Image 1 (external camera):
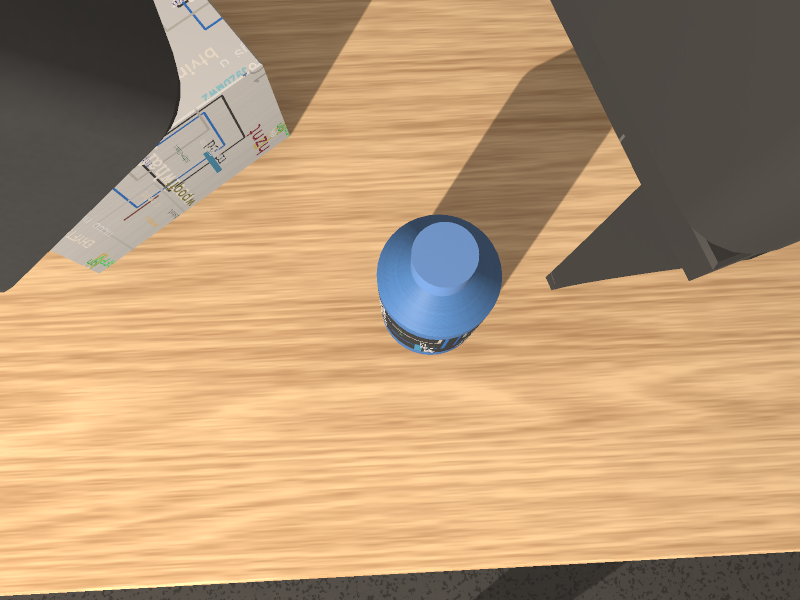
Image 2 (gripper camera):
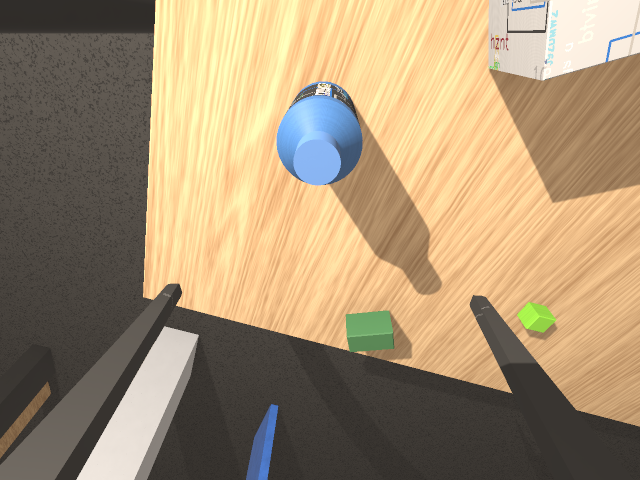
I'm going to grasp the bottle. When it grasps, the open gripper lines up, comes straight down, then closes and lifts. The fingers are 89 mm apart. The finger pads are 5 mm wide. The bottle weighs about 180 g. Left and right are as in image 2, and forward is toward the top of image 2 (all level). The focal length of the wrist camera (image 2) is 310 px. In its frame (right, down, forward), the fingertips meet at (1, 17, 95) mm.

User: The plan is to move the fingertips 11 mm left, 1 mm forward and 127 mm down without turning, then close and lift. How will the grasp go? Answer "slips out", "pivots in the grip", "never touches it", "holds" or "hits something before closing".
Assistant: holds

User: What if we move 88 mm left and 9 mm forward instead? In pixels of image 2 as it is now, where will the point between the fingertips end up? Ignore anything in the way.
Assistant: (30, 264)

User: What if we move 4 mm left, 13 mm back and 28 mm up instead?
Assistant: (304, 408)

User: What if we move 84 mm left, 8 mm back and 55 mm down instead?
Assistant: (150, 220)

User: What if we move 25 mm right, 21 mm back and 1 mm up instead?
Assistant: (398, 343)

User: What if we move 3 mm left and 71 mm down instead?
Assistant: (321, 194)

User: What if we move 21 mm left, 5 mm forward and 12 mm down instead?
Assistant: (263, 255)

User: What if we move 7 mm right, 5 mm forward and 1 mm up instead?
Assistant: (349, 284)

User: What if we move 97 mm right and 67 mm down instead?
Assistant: (530, 200)
